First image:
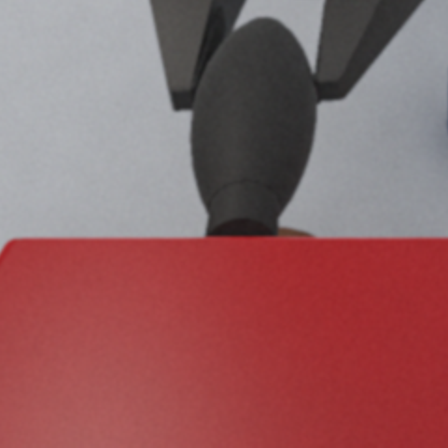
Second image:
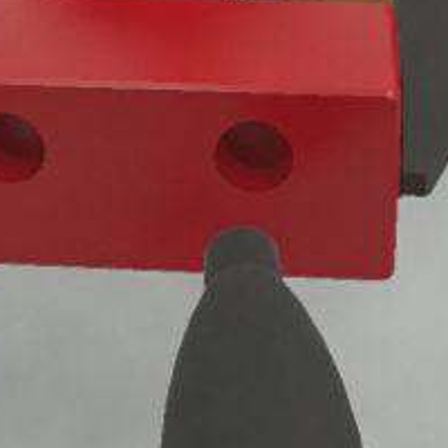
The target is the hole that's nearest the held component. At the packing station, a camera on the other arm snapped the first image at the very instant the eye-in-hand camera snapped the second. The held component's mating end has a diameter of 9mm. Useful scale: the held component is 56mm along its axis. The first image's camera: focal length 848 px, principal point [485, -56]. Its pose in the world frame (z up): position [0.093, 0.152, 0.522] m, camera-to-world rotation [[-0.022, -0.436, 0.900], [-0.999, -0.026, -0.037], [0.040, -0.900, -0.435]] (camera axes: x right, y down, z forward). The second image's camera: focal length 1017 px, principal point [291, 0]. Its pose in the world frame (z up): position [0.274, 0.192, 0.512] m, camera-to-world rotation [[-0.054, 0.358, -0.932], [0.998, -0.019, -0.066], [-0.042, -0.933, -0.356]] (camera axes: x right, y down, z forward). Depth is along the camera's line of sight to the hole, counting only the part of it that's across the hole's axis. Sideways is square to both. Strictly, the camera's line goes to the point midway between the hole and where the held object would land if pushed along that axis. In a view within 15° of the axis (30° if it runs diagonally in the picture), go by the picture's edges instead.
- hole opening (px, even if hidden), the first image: [200, 297]
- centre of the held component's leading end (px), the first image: [240, 246]
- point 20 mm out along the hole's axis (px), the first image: [246, 165]
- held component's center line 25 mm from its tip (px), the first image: [253, 132]
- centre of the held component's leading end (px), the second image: [241, 255]
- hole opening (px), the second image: [253, 157]
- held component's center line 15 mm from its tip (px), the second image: [250, 348]
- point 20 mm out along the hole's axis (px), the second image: [233, 240]
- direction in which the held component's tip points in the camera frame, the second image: [-0.11, -0.42, 0.90]
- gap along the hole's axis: 13 mm
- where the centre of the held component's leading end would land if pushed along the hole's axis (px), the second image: [252, 202]
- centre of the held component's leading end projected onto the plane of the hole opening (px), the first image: [211, 337]
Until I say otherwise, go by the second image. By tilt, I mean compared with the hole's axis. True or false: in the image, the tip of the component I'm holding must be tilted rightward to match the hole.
True
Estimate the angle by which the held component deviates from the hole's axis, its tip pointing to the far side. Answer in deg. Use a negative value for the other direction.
-5
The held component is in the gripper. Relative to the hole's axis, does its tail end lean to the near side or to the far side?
far side
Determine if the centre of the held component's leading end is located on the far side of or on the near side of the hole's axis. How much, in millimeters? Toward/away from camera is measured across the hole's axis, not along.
far side, 6 mm
